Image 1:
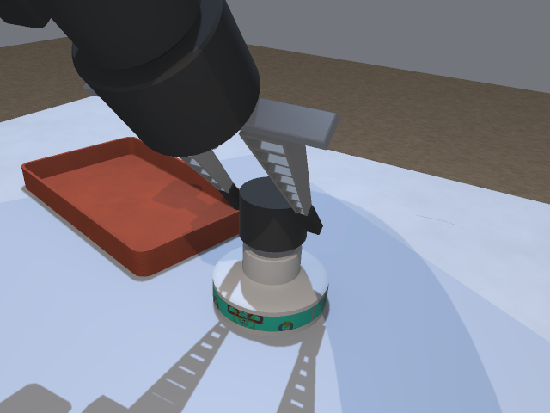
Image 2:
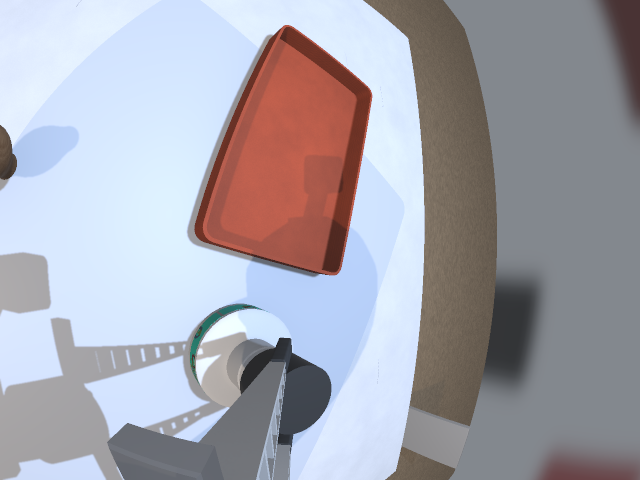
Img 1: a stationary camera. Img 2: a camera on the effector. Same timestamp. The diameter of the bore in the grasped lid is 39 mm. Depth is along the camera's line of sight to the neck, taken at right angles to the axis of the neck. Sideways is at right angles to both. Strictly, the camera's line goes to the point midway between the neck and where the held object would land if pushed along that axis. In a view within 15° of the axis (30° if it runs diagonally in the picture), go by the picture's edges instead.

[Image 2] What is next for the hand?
It's lined up and straight, so slide it straight on.
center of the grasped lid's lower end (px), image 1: (272, 233)
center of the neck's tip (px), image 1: (272, 244)
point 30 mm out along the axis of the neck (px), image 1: (274, 202)
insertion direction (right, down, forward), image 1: [-0.05, 0.88, 0.48]
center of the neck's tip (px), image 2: (265, 374)
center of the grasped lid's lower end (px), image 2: (271, 380)
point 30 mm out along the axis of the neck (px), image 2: (293, 395)
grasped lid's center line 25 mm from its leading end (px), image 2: (296, 398)
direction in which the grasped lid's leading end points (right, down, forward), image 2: [-0.64, 0.00, 0.77]
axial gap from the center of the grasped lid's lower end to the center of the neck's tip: 8.2 mm
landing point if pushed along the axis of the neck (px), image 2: (265, 374)
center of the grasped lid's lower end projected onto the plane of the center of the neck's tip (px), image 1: (272, 244)
